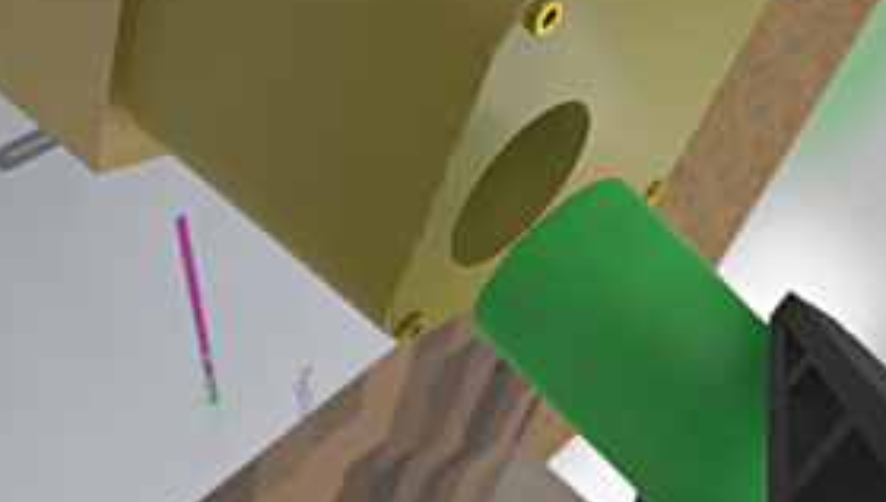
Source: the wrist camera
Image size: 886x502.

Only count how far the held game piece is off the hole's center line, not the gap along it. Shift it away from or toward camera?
Away

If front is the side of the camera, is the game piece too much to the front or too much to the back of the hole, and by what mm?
Too much to the front, 12 mm.

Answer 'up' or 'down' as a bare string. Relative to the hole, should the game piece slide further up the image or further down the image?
up

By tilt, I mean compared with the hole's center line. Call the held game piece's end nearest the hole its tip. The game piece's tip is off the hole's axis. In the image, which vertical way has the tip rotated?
Up
